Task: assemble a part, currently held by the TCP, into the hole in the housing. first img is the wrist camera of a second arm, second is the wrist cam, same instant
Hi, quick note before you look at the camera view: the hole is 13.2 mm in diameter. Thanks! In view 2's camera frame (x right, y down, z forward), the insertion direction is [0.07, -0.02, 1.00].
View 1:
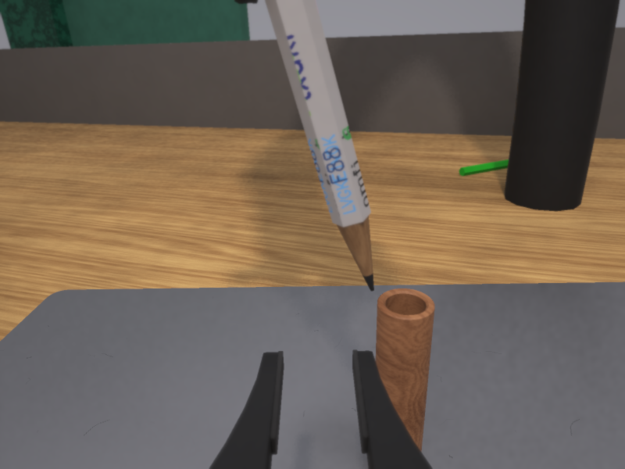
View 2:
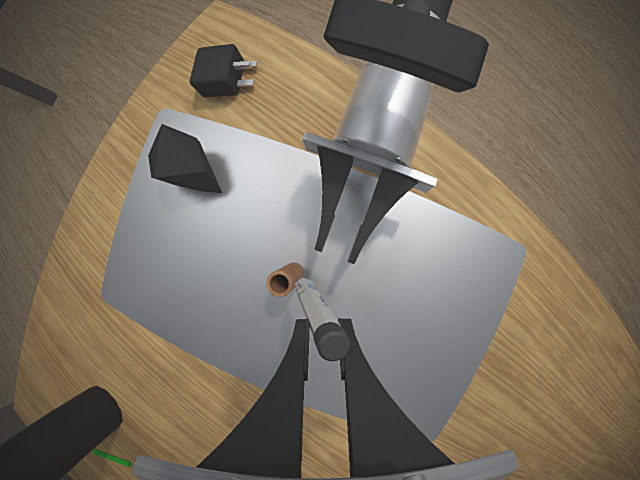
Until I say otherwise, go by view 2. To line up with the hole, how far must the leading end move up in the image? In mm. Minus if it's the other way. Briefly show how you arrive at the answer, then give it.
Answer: Leading end at (299,277), hole at (279,284)
Gap along the axis ≈ 12.1 mm
Pushed straight in, it lands at (301,275)
Its miss has a component of 9.5 px up in the image
Scale that way ≈ 1.46 px/mm
Offset = 9.5 / 1.46 = 6.5 mm
=> -6.5
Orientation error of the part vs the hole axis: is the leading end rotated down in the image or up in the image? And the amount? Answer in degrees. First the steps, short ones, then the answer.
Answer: Leading end at (299,277)
50 mm back along its center line: (310,299)
If it were straight, that would be at (284,291)
The difference has a component of 8.3 px down in the image
At about 2.05 px/mm, that's 8.3 / 2.05 = 4.0 mm
Its back end leans asin(4.0 / 50) = 5° that way, so its leading end points up in the image
=> up, 5°
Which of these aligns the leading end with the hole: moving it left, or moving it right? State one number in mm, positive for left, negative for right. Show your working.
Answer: Leading end at (299,277), hole at (279,284)
Gap along the axis ≈ 12.1 mm
Pushed straight in, it lands at (301,275)
Its miss has a component of 22.8 px right
Scale that way ≈ 1.45 px/mm
Offset = 22.8 / 1.45 = 15.7 mm
=> 15.7
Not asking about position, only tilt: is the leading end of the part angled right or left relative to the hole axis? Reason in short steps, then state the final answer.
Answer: Leading end at (299,277)
50 mm back along its center line: (310,299)
If it were straight, that would be at (284,291)
The difference has a component of 25.0 px right
At about 2.08 px/mm, that's 25.0 / 2.08 = 12.0 mm
Its back end leans asin(12.0 / 50) = 14° that way, so its leading end points left
=> left
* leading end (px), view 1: (372,290)
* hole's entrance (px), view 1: (405,302)
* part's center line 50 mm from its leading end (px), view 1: (325,123)
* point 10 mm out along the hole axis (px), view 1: (407,275)
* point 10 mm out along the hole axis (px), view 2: (276,286)
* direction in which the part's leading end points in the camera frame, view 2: [-0.17, -0.10, 0.98]
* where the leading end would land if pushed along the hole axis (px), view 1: (371,324)
